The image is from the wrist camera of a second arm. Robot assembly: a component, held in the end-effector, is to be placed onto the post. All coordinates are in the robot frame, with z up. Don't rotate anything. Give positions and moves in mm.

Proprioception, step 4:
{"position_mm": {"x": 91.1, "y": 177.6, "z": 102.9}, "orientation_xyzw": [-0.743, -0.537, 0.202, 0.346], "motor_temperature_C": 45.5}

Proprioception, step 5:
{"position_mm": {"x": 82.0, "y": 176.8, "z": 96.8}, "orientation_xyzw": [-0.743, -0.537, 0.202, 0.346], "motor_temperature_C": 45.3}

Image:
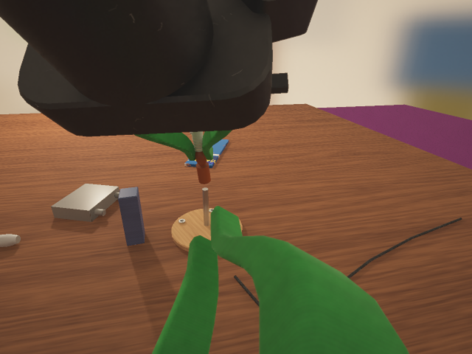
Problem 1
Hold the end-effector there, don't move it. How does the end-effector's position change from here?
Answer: {"x": 0.0, "y": 0.0, "z": 0.0}
